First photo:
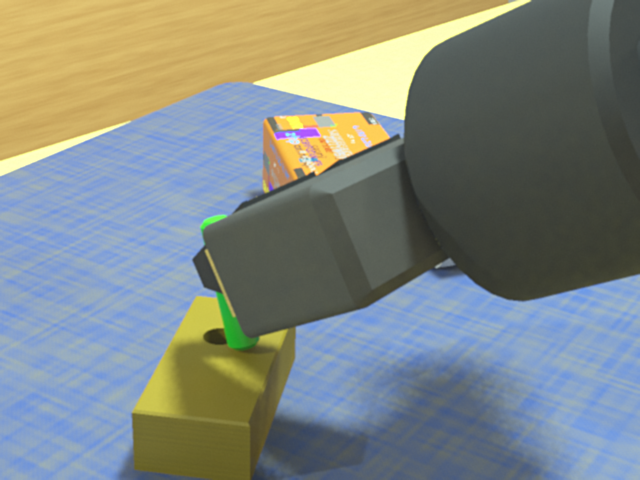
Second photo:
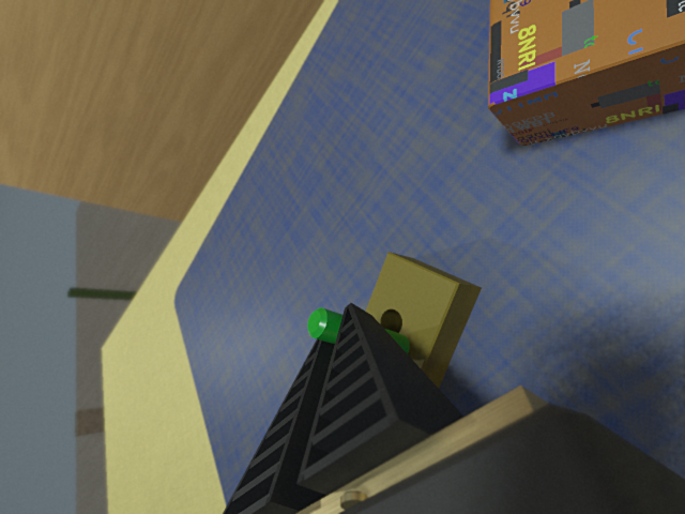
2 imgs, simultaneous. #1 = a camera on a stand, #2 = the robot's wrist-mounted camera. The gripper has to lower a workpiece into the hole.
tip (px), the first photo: (244, 346)
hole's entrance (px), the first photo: (220, 336)
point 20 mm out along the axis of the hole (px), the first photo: (219, 281)
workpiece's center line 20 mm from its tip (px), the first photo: (231, 286)
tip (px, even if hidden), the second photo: (401, 348)
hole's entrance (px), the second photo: (391, 322)
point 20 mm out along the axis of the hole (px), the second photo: (359, 321)
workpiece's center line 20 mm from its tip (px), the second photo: (364, 336)
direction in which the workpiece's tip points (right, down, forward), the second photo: [0.77, 0.34, 0.54]
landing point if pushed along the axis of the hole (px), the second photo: (403, 348)
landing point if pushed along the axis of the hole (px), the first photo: (244, 349)
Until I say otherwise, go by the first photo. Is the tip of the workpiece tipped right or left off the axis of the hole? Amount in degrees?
12.3° right
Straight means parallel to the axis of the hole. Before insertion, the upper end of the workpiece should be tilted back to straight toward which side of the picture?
Right
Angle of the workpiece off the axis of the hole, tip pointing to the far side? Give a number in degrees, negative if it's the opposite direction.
-11.1
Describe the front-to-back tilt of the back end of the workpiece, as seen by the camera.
Leaning away from the camera
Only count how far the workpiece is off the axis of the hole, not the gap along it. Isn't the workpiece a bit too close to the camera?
Yes
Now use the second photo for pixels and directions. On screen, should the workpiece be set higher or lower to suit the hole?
higher
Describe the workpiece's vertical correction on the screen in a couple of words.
Move it up
